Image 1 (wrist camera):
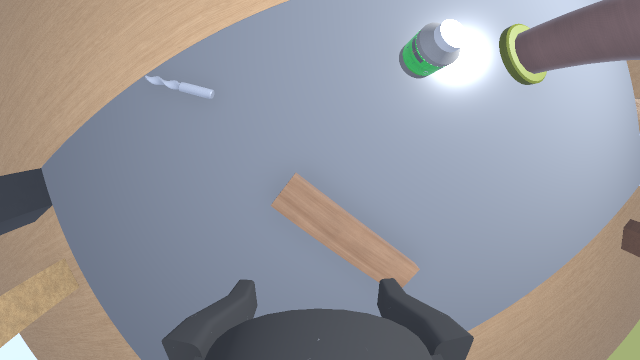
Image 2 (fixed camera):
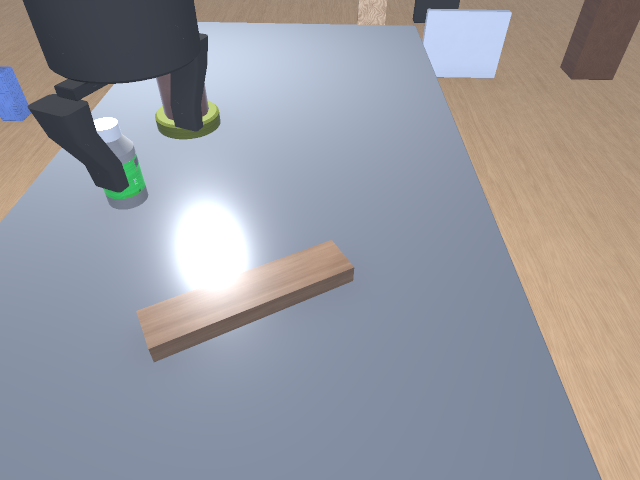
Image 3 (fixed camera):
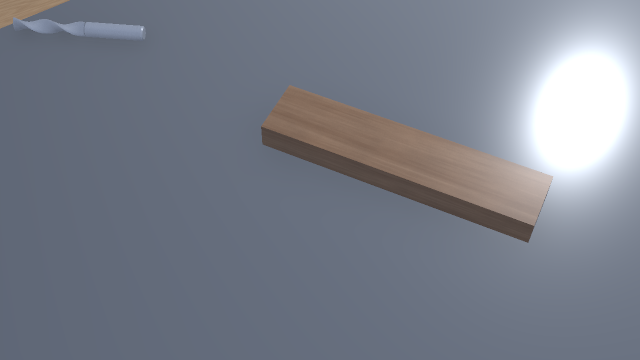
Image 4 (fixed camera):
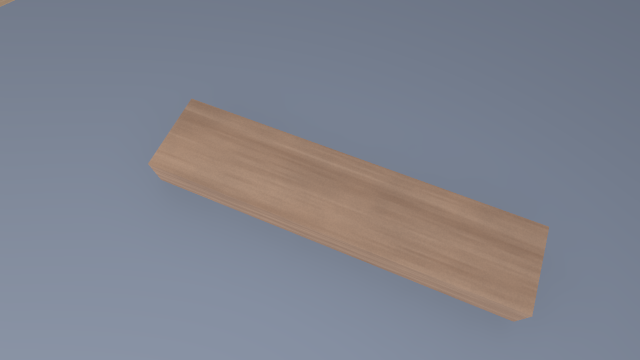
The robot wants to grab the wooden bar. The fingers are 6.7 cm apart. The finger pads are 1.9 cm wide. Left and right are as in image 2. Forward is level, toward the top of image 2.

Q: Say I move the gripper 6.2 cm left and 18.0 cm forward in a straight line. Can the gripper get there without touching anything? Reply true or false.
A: true
